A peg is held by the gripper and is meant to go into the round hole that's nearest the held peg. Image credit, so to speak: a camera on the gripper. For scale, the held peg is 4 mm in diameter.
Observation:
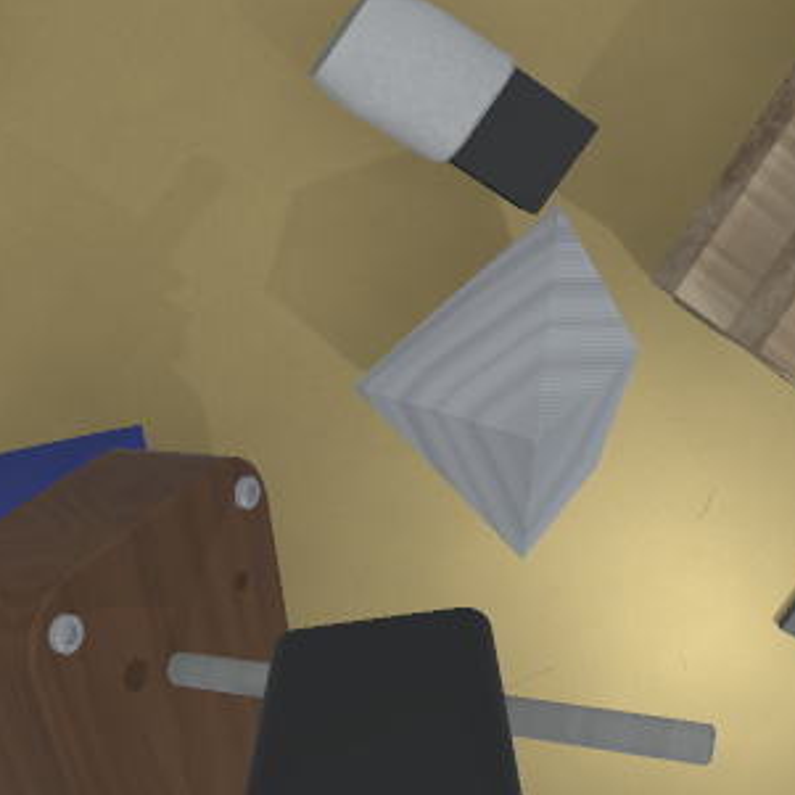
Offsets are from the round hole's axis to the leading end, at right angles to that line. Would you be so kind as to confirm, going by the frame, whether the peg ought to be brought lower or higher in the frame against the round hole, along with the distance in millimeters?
Lower, 2 mm
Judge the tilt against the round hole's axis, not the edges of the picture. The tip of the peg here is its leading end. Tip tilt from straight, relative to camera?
3° away from the camera.
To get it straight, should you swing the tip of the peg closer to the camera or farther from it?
closer
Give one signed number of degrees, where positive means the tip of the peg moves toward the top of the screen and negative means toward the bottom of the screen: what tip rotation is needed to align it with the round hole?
4
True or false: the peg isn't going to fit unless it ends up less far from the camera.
True
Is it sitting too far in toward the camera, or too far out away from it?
Too far out away from it
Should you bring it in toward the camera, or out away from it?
In toward the camera
